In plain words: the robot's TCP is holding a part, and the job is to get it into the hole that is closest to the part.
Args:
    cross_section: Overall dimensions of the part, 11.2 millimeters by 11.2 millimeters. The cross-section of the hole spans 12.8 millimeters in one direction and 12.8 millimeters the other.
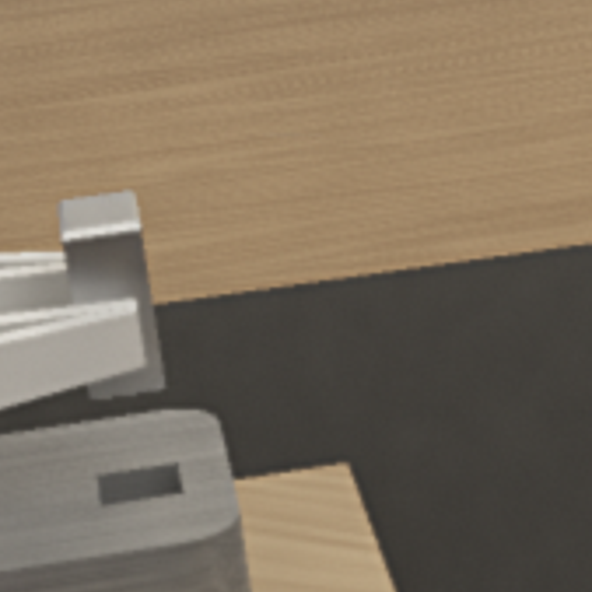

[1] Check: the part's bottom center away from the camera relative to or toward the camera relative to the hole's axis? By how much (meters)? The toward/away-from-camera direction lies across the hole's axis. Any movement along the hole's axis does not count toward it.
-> 0.0008 m toward
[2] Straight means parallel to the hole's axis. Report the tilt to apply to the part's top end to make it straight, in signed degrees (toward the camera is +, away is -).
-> -11°
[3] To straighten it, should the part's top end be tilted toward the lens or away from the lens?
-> Away from the lens, 11 degrees.
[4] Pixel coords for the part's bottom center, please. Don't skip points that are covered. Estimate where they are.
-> (125, 377)
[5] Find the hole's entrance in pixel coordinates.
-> (139, 484)
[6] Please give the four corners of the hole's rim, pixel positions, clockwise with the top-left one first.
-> (96, 475), (177, 462), (183, 493), (99, 506)
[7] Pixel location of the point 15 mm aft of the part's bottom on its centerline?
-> (110, 287)
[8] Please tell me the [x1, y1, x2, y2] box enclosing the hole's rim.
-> [96, 462, 183, 506]
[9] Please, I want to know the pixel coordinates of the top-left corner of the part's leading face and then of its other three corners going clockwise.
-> (91, 366), (155, 356), (160, 389), (95, 399)
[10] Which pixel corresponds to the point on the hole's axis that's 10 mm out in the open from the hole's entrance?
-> (129, 422)
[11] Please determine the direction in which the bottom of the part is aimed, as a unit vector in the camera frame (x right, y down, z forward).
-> [0.09, 0.74, 0.66]
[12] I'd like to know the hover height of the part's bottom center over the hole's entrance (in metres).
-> 0.0173
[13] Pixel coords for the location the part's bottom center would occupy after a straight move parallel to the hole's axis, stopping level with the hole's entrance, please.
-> (143, 485)
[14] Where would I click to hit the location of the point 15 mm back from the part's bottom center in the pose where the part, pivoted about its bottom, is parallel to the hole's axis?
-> (109, 279)
